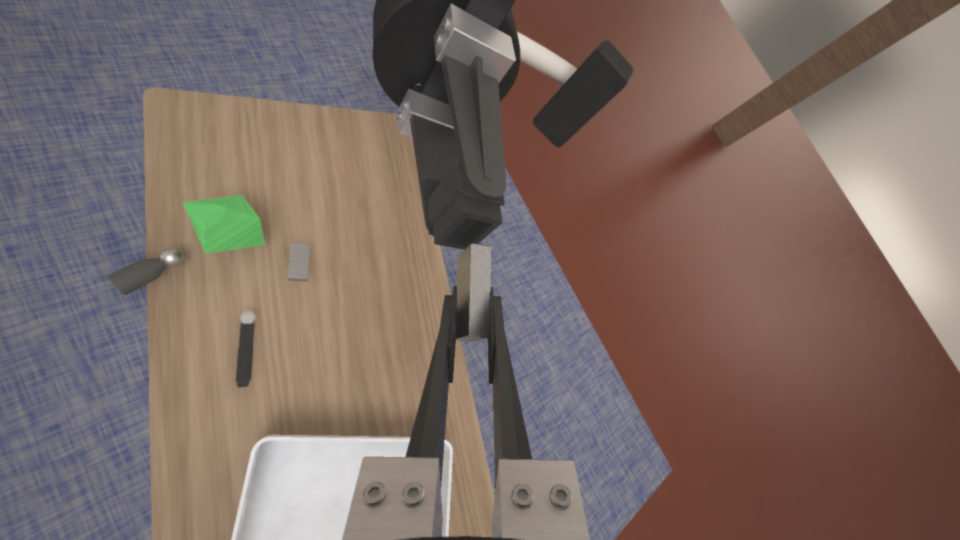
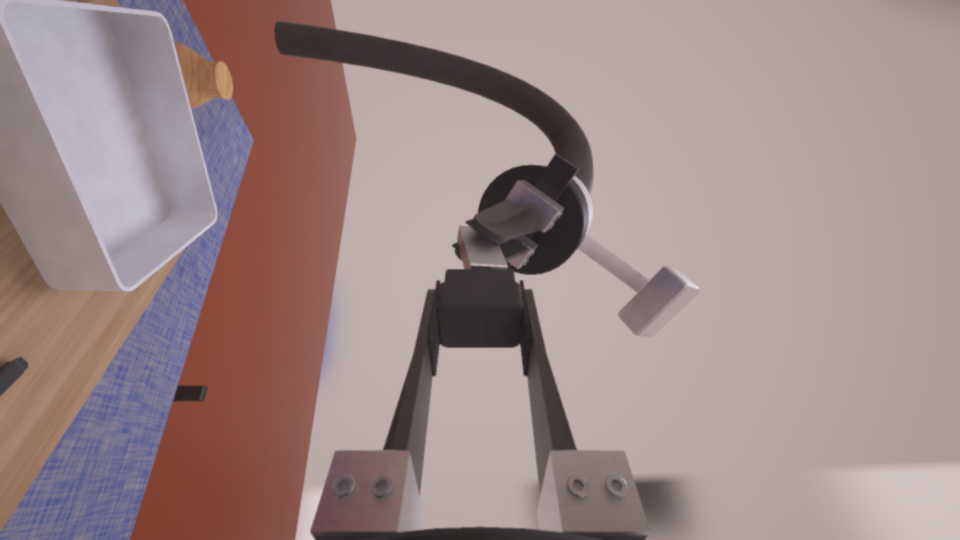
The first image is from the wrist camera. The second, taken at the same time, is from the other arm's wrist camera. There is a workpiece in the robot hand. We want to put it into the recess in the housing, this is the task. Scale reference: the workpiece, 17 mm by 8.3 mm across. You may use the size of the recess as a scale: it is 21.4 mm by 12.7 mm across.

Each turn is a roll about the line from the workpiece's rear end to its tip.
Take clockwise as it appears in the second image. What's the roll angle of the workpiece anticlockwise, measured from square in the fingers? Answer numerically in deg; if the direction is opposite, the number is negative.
20
